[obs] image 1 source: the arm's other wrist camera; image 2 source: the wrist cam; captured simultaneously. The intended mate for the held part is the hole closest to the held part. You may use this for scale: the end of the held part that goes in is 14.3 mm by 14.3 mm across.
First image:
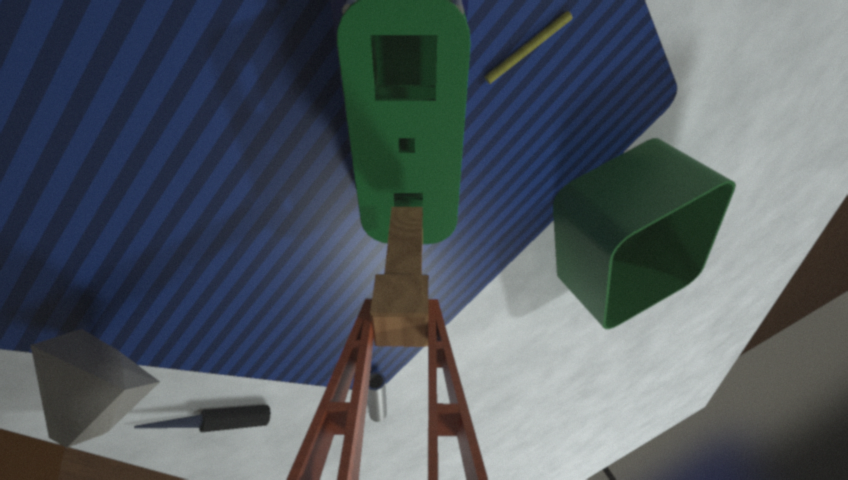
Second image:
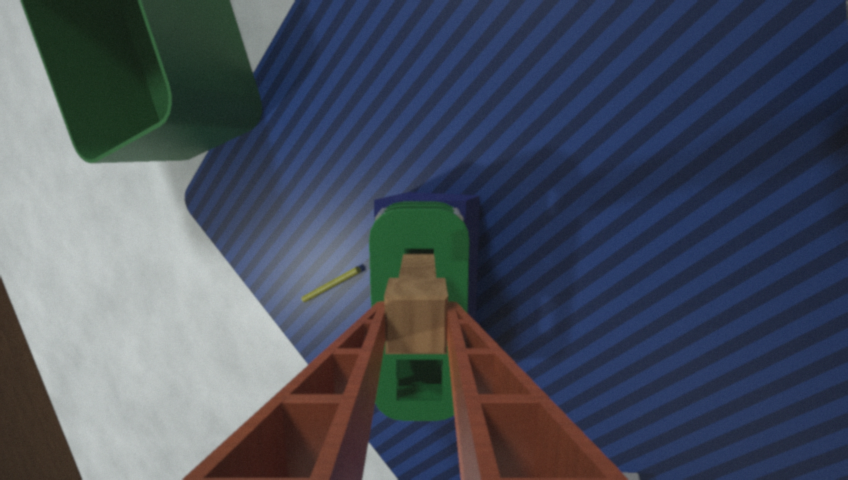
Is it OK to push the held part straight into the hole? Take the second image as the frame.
Yes. It's lined up and straight, so slide it straight in.
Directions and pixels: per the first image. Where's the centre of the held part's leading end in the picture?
(407, 218)
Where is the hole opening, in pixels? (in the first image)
(408, 205)
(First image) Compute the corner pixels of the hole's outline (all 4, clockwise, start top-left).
(392, 192), (423, 193), (423, 216), (394, 216)
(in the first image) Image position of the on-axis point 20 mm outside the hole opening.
(406, 231)
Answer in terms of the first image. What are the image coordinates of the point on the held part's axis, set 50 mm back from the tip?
(402, 302)
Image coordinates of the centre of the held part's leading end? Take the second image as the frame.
(418, 269)
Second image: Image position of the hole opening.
(419, 262)
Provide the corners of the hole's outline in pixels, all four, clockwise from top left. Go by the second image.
(404, 248), (433, 248), (433, 276), (404, 276)
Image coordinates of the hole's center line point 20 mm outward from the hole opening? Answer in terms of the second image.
(418, 274)
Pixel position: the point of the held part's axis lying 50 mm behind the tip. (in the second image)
(416, 309)
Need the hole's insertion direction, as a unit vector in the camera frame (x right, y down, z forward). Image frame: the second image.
[0.00, -0.22, 0.98]
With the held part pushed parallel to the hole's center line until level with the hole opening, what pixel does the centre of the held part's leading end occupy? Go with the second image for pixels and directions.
(419, 262)
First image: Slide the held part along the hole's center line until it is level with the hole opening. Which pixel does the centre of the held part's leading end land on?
(408, 205)
